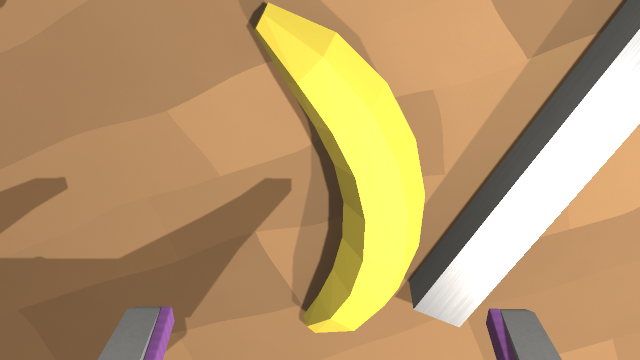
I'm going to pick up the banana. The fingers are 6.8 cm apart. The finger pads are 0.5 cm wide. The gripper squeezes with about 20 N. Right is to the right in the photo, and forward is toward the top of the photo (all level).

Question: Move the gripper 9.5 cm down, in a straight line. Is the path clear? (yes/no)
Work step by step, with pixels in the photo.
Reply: Path of the gripper's tip: [329, 313] to [330, 117]
Height above the table: 13.2 cm to 3.6 cm
Nothing is in the way.
Answer: yes
